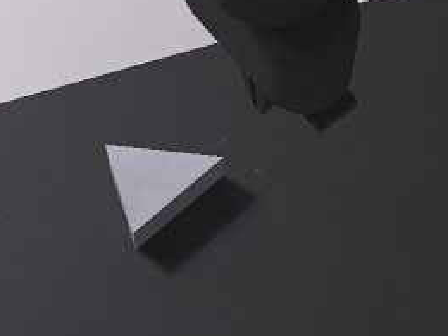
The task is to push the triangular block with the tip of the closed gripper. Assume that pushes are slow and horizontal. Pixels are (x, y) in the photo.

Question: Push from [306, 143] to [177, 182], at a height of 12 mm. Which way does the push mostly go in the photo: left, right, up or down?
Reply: left

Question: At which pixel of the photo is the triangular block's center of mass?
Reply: [155, 186]

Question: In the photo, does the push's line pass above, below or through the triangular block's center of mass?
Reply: Through it

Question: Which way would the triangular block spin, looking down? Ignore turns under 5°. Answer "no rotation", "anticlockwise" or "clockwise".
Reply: no rotation
